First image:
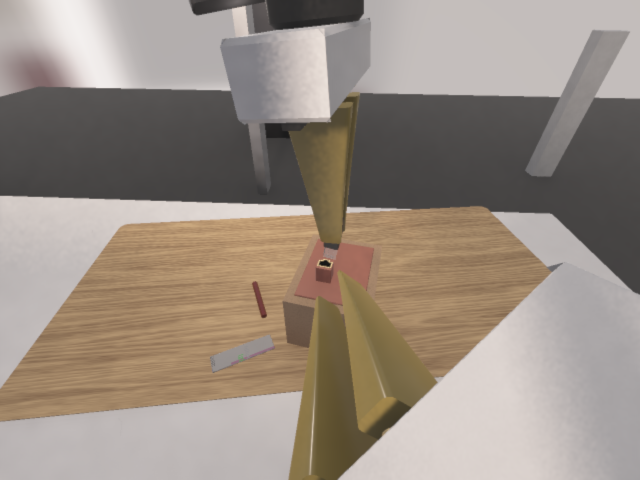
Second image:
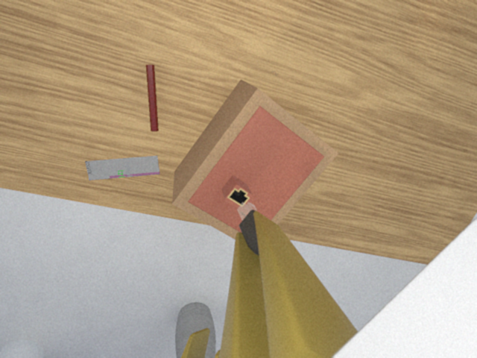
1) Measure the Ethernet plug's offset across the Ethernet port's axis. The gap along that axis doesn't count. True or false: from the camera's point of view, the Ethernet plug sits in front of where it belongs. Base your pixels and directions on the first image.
True

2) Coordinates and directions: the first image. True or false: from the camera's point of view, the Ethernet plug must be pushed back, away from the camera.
True

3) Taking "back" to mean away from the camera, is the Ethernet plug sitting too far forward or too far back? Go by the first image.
too far forward

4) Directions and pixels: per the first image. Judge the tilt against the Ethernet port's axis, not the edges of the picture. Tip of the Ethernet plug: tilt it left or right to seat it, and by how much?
Right by 6°

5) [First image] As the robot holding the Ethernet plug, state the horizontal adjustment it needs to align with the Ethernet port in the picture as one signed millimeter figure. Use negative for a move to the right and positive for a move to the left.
+4 mm
